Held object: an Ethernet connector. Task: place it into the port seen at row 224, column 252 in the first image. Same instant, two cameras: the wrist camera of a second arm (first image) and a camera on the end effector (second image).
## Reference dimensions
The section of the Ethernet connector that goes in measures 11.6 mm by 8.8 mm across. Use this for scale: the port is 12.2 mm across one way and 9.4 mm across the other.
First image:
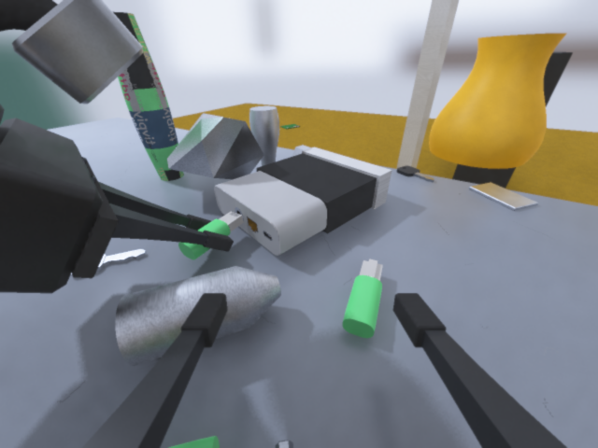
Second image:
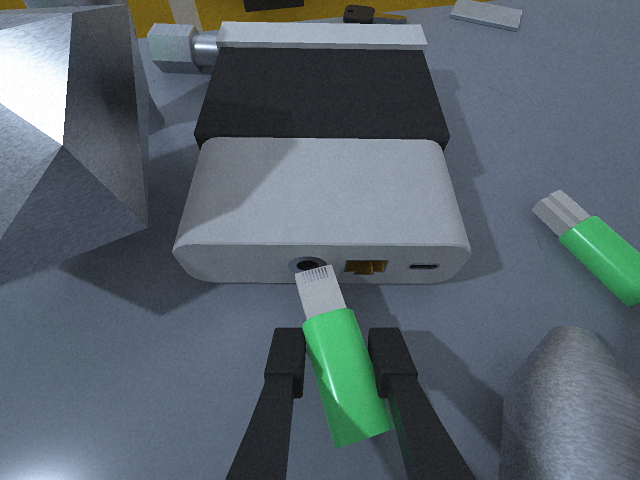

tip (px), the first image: (237, 216)
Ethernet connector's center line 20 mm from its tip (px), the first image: (217, 230)
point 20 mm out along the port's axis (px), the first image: (227, 236)
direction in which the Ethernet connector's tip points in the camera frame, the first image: [0.53, -0.50, 0.68]
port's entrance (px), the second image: (365, 266)
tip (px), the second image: (313, 273)
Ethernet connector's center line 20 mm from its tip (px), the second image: (332, 334)
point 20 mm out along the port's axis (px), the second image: (371, 328)
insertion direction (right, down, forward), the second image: [0.00, -0.85, 0.53]
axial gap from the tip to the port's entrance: 2.7 mm
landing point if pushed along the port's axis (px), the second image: (313, 265)
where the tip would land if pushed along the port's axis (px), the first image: (240, 215)
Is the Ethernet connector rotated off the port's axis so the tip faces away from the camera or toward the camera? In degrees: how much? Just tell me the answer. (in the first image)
away, 13.2 degrees
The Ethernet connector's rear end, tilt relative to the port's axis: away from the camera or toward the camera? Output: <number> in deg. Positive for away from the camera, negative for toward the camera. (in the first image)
-13.2
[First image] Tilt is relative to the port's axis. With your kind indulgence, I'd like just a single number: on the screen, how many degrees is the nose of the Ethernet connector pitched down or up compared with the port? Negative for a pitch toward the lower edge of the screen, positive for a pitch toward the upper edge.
+9.9°
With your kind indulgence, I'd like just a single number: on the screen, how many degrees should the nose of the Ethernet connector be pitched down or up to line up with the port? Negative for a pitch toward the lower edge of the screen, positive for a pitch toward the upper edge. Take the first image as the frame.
-9.9°
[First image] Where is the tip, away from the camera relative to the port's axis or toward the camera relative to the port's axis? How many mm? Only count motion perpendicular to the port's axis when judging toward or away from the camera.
away, 13.6 mm
